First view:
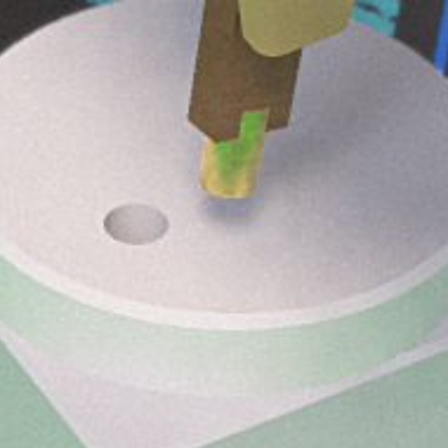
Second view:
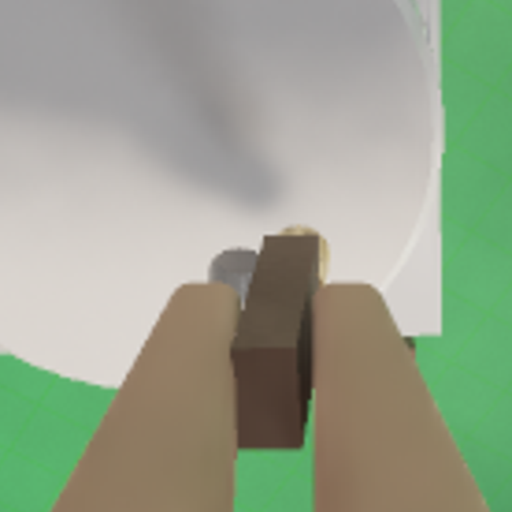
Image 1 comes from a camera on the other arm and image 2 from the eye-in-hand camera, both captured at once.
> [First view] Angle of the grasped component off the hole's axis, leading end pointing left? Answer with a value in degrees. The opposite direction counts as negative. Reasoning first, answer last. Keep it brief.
Leading end at (227, 183)
10 mm back along its center line: (241, 97)
If it were straight, that would be at (235, 103)
The difference has a component of 6.2 px right
At about 9.71 px/mm, that's 6.2 / 9.71 = 0.6 mm
Its rear end leans asin(0.6 / 10) = 3° that way, so its leading end points left
So: 3
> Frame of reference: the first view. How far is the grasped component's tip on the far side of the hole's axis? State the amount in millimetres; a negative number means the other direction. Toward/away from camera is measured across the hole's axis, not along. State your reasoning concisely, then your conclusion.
The first view: leading end at (227, 183), hole at (136, 224)
The second view: leading end at (300, 252), hole at (239, 276)
Let g be the gap along the axis, d the offset away from the first view's camera, and s the offset to the right in the first view
s ≈ 9.6 mm
In the first view it looks 4.6 mm out along the axis: 0.79 g + 0.62 d - 0.02 s = 4.6
In the second view it looks 6.1 mm across the axis (right is positive): -0.9 d + 0.44 s = 6.1
Solving: g = 7.7 mm, d = -2.1 mm
So: -2.1
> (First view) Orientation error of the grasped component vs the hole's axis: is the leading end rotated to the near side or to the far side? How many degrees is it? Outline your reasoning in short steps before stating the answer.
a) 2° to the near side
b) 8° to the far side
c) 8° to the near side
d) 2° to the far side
If it were straight, the grasped component would be seen about 53° from end-on
It's seen about 61° from end-on
Its rear end leans 61 - 53 = 8° to the far side, so its leading end points to the near side
So: c
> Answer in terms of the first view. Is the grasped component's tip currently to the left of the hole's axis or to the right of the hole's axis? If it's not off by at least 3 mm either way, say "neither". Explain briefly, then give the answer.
Leading end at (227, 183), hole at (136, 224)
Gap along the axis ≈ 7.7 mm
Pushed straight in, it lands at (221, 241)
Its miss has a component of 86.4 px right
Scale that way ≈ 9.03 px/mm
Offset = 86.4 / 9.03 = 9.6 mm
So: Right
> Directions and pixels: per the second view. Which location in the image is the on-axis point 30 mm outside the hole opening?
(226, 438)
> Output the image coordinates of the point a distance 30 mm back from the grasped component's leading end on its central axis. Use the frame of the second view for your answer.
(270, 383)
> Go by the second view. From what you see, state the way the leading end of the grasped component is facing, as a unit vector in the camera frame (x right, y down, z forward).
[0.08, -0.29, 0.95]
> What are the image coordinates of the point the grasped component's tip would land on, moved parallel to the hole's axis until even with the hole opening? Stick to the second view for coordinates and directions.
(300, 219)
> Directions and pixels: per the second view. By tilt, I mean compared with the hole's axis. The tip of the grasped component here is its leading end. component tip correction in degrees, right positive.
-5
